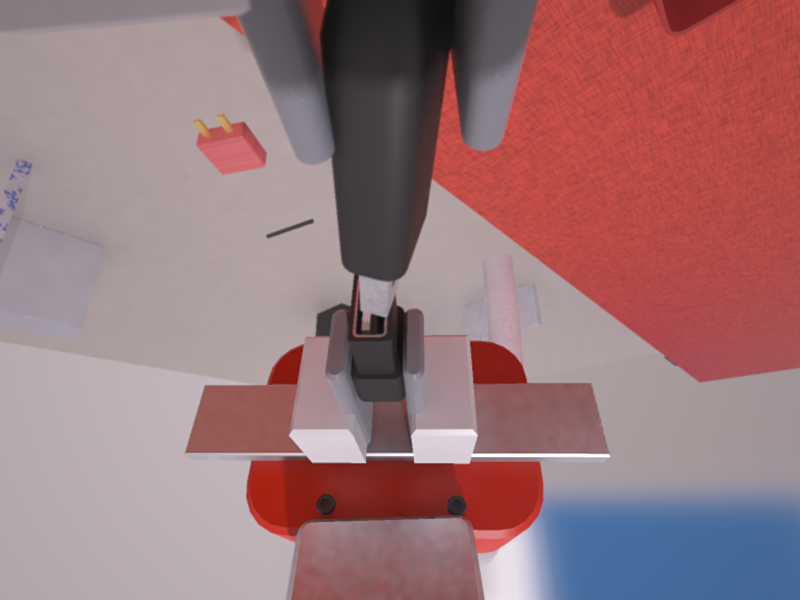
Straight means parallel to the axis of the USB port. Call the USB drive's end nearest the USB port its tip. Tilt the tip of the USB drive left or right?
Right

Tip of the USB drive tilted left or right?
Left

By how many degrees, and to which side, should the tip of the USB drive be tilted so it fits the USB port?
6.1° to the right

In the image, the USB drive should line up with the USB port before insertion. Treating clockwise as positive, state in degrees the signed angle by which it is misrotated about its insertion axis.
+14.6°

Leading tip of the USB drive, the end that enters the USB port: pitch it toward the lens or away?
Toward the lens

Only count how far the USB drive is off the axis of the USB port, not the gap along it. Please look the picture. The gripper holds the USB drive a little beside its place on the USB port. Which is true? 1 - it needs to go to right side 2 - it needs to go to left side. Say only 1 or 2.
2

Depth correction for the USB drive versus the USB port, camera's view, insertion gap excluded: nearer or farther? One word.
farther

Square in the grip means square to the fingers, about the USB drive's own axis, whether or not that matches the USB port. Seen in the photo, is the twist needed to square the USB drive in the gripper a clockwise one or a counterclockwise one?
It's a counterclockwise twist.

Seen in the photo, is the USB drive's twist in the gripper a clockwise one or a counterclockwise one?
It's a clockwise twist.
